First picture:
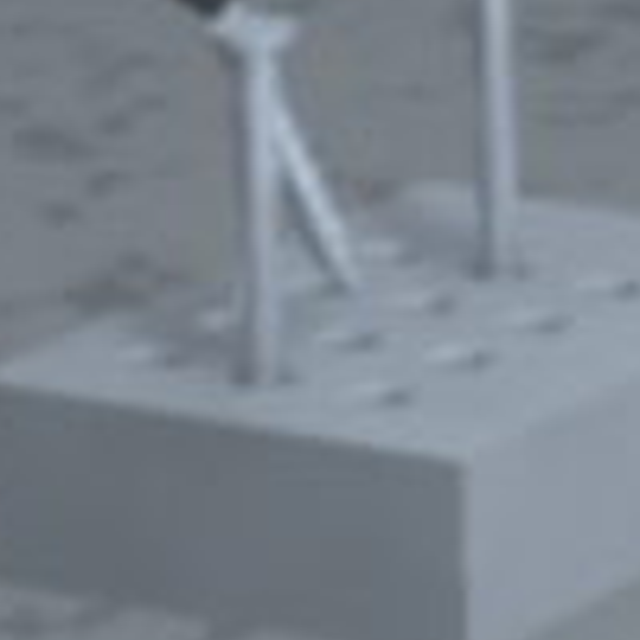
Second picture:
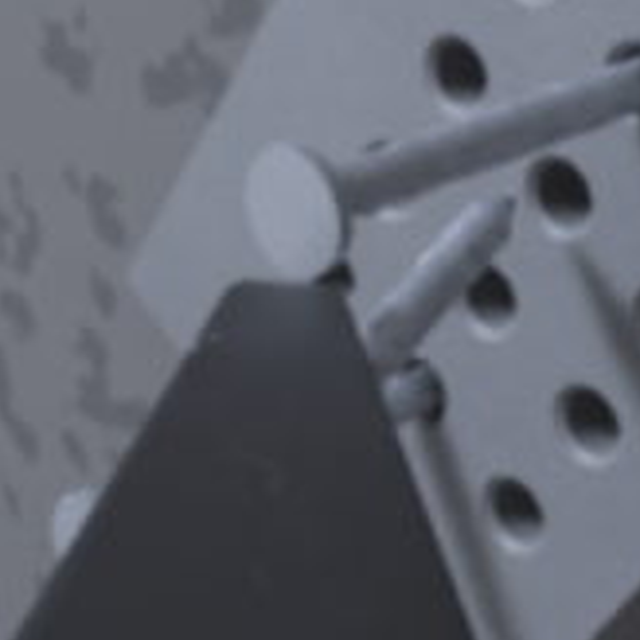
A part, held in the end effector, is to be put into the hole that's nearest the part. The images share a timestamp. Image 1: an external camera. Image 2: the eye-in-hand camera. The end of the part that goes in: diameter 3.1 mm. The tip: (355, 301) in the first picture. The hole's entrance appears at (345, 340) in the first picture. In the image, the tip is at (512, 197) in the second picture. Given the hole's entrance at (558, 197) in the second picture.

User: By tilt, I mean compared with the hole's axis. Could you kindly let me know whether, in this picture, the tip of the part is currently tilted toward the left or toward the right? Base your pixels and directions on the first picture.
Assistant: The tip is tilted toward the right.

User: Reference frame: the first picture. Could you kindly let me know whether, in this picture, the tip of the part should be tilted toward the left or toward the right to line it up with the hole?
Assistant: The tip should be tilted toward the left.

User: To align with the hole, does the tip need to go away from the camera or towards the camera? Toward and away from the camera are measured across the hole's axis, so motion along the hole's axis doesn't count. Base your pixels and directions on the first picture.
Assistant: away

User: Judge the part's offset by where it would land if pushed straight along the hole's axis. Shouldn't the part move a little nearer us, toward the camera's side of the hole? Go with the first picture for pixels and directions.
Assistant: No

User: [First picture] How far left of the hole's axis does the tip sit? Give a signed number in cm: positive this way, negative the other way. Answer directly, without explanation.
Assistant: -0.1

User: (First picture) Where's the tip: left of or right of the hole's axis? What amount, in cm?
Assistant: right, 0.1 cm
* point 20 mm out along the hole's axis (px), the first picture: (337, 97)
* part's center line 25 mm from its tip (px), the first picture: (225, 18)
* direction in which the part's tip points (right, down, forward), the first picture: [0.34, 0.90, 0.27]
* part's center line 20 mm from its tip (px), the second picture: (388, 337)
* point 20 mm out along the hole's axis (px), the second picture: (329, 291)
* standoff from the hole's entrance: 0.3 cm
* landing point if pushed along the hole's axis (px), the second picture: (547, 183)
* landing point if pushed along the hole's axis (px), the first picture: (356, 342)

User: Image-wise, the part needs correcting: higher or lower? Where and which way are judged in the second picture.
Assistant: Lower

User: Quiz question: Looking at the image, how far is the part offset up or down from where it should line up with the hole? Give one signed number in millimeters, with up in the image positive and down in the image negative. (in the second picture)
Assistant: +1 mm
